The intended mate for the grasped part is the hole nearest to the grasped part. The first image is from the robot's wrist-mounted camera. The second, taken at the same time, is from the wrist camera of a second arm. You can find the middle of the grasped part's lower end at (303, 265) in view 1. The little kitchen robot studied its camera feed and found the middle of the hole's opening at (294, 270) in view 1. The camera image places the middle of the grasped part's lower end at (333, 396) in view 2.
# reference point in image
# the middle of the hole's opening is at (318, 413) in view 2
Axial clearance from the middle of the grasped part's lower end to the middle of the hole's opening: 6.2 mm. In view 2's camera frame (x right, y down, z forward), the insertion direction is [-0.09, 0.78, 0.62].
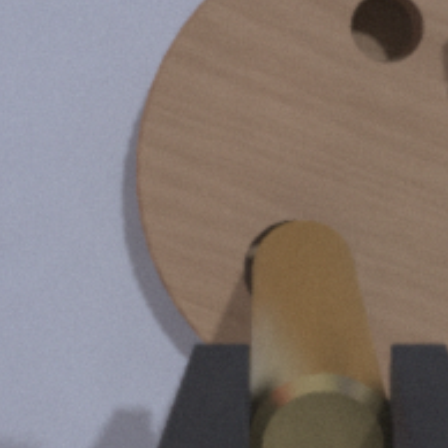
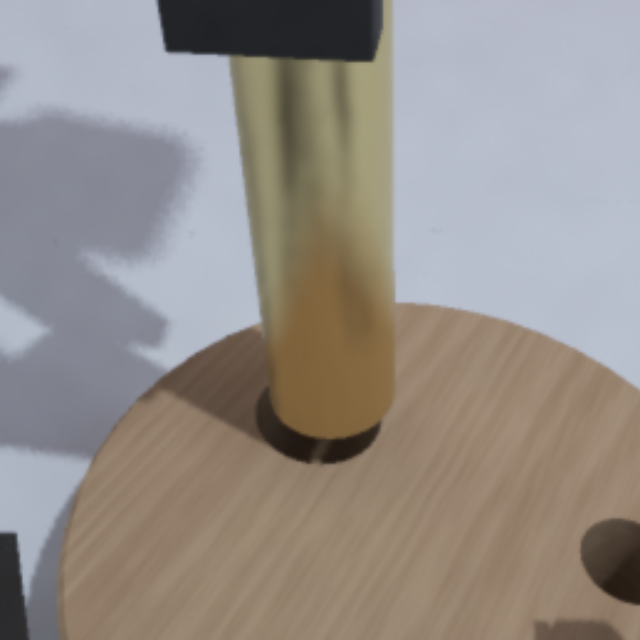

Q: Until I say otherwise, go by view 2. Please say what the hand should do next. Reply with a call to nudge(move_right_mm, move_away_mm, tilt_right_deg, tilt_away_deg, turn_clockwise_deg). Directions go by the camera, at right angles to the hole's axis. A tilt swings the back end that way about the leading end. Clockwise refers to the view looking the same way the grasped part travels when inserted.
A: nudge(-1.9, 1.9, 7, 1, 0)
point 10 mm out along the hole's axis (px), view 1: (294, 280)
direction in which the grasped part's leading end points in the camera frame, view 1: [-0.03, -0.38, 0.92]
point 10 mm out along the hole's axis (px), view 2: (323, 369)
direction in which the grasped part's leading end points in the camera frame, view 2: [0.02, 0.77, 0.64]
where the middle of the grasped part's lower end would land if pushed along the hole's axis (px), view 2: (330, 423)
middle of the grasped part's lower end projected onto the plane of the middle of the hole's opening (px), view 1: (303, 259)
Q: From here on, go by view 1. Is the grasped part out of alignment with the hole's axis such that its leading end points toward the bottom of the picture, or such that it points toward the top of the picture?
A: up
